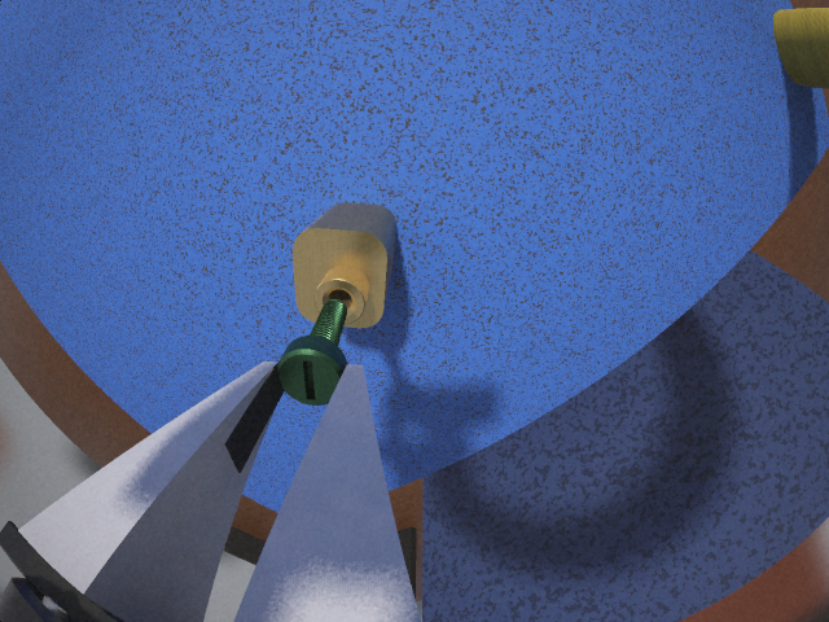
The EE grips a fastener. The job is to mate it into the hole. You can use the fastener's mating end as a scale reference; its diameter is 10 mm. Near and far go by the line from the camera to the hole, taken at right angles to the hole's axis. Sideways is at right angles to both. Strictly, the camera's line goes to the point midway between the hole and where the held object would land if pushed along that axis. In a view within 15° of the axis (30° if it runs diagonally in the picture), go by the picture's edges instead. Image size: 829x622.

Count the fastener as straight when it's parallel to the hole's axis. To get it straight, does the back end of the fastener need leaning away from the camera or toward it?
Away from the camera
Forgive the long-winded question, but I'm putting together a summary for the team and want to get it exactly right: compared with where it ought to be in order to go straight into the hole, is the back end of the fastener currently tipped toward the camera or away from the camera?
Toward
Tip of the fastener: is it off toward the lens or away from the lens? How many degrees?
Away from the lens, 7°
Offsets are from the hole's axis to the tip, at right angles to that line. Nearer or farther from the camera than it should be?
nearer
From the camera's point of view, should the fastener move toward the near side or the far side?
Toward the far side.
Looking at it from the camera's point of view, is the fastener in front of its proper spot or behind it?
front
